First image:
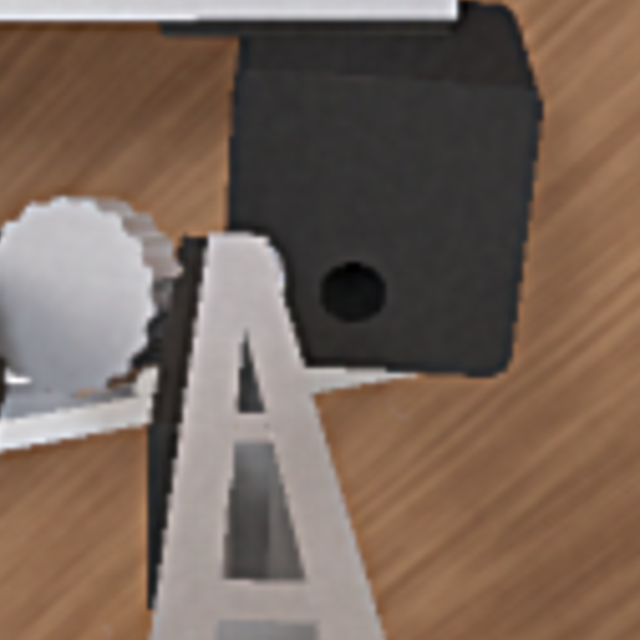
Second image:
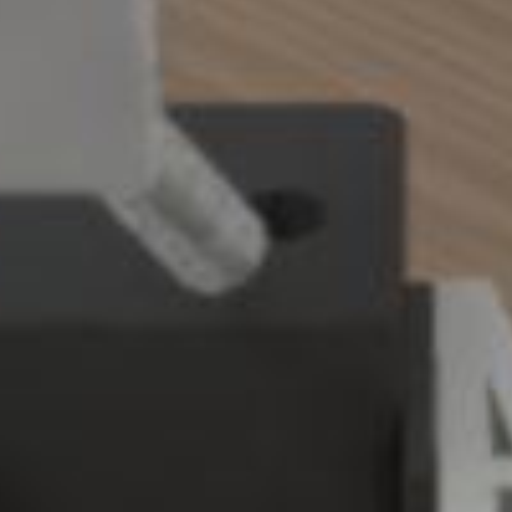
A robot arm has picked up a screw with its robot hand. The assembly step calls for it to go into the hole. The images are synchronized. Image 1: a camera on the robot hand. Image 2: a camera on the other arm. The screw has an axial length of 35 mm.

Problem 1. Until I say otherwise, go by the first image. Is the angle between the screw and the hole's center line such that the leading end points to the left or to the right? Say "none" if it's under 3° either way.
Right

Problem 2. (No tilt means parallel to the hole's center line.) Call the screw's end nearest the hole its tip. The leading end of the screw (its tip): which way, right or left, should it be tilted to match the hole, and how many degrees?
Left, 21°
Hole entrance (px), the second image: (281, 214)
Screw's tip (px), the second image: (223, 253)

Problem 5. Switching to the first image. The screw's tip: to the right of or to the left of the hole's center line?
Left
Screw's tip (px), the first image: (256, 274)
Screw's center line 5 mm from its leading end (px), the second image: (186, 213)

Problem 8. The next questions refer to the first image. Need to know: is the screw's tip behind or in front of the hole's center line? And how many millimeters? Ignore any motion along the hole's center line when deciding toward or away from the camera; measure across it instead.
3 mm in front

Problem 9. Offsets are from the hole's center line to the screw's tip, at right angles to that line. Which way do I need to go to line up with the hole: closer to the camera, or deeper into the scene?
Deeper into the scene.
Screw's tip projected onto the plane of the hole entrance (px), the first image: (257, 259)

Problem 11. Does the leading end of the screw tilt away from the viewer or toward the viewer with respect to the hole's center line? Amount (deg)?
24° away

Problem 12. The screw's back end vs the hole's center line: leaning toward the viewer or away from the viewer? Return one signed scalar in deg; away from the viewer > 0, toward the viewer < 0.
-24
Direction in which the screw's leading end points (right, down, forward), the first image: [0.37, 0.04, 0.93]
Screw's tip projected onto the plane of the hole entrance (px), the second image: (226, 292)
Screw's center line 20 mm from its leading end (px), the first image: (158, 286)
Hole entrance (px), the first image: (353, 293)
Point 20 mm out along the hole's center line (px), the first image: (356, 407)
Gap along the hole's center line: 3 mm

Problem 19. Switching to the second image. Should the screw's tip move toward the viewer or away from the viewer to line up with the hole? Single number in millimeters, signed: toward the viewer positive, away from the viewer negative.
-9

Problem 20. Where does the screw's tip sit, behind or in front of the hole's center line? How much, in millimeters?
9 mm in front

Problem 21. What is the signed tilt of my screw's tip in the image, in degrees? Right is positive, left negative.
24°
